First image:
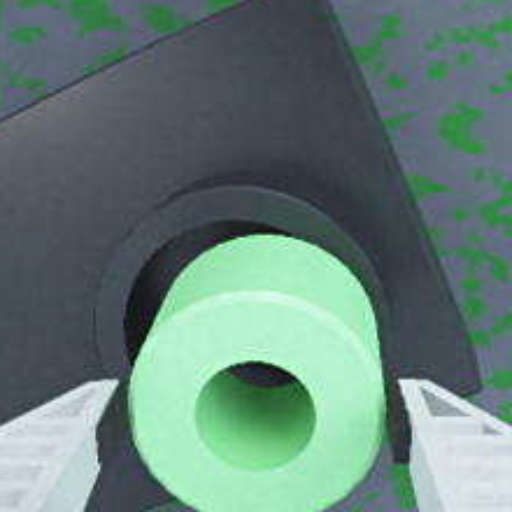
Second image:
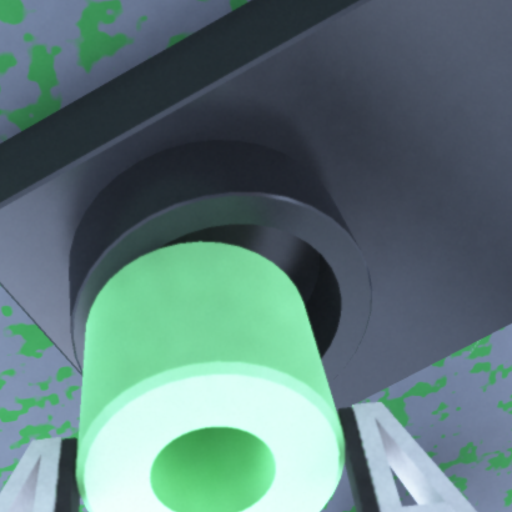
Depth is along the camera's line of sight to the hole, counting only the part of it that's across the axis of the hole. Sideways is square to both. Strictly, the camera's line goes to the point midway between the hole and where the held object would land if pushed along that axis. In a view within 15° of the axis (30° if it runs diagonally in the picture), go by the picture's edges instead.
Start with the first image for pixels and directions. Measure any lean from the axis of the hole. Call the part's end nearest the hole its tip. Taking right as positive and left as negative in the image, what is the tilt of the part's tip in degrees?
-5°
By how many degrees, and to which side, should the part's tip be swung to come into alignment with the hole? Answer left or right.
5 degrees, right
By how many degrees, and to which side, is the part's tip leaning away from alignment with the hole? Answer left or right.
5 degrees, left
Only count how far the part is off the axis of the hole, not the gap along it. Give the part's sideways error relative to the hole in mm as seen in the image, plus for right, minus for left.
+5 mm
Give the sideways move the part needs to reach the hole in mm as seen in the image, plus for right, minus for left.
-5 mm
